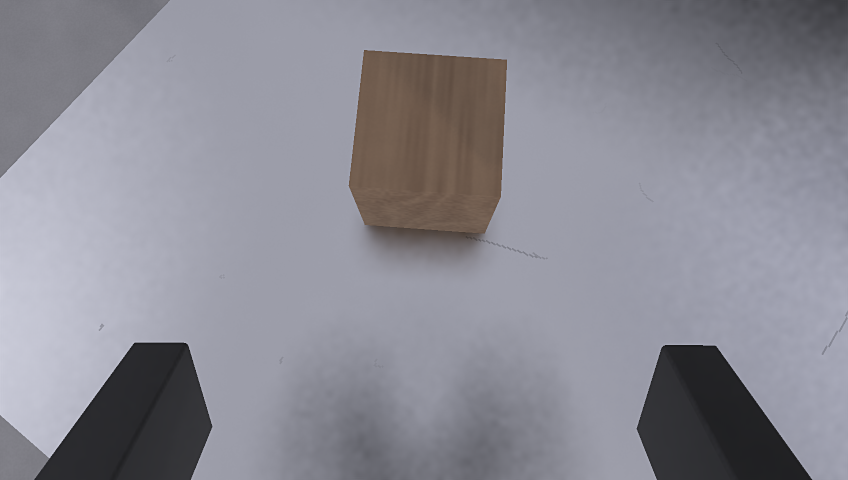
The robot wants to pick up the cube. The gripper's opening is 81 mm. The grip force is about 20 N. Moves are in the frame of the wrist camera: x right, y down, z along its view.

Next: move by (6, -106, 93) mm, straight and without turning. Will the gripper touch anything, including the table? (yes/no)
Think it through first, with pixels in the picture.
Path of the gripper's tip: (424, 389) to (442, 14)
Height above the table: 93 mm to 26 mm
Nothing is in the way.
Answer: no
